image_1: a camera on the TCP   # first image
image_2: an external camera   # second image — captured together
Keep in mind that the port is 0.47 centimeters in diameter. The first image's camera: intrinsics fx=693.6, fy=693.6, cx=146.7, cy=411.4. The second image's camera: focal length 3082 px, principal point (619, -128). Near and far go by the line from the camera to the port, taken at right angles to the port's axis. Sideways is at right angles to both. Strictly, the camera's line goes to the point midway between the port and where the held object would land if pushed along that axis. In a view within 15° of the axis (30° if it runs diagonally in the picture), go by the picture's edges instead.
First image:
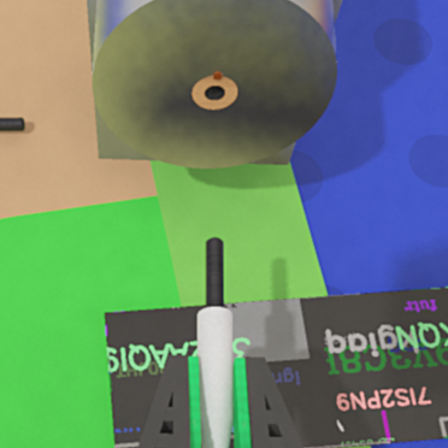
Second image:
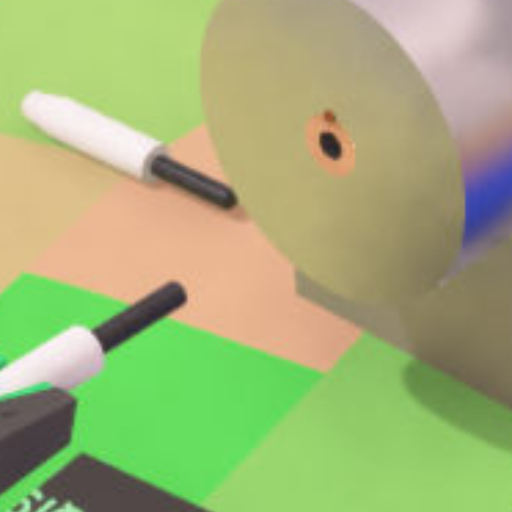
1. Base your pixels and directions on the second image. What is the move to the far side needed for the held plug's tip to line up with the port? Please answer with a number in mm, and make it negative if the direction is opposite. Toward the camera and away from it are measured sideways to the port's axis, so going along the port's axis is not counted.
-5

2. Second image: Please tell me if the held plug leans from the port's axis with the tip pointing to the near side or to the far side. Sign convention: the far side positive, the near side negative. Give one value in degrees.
0
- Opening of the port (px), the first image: (214, 93)
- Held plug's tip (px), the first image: (214, 240)
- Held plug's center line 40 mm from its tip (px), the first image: (215, 414)
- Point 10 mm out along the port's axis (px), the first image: (215, 130)
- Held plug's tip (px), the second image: (179, 291)
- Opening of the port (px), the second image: (330, 145)
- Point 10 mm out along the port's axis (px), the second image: (283, 174)
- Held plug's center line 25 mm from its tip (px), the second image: (48, 373)
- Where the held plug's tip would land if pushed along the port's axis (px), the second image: (334, 193)
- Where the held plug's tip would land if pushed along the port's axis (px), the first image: (214, 119)
